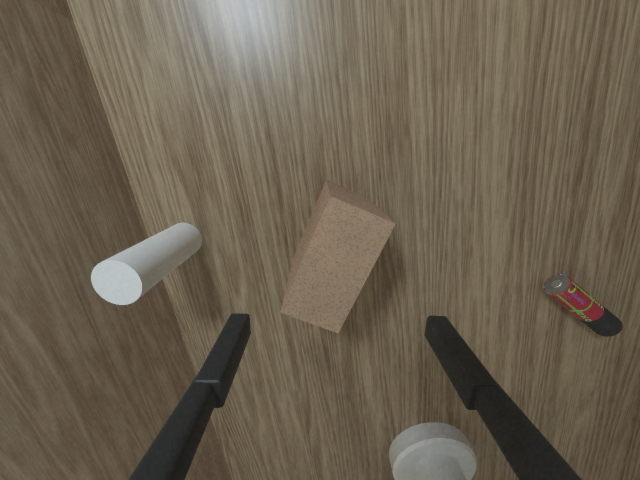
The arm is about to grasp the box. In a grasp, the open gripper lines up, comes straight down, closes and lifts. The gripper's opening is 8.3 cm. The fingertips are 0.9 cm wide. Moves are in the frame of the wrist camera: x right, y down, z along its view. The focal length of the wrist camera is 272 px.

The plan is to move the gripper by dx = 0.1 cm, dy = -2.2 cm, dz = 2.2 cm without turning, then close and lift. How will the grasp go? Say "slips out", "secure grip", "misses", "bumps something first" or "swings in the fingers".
secure grip

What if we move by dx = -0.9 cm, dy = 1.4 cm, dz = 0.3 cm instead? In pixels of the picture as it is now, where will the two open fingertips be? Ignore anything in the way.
(233, 351) and (403, 353)

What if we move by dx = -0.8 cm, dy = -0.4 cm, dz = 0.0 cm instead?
(234, 315) and (409, 317)

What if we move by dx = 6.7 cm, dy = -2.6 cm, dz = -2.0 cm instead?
(404, 273) and (610, 276)

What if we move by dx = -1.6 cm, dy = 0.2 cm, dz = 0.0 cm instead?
(217, 328) and (392, 330)

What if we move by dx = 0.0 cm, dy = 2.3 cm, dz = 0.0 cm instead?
(250, 372) and (425, 374)

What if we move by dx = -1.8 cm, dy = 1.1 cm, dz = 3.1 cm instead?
(233, 325) and (374, 327)

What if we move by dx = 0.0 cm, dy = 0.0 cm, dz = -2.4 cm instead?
(233, 343) and (449, 345)

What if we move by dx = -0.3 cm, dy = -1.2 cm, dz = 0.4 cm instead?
(246, 296) and (415, 298)
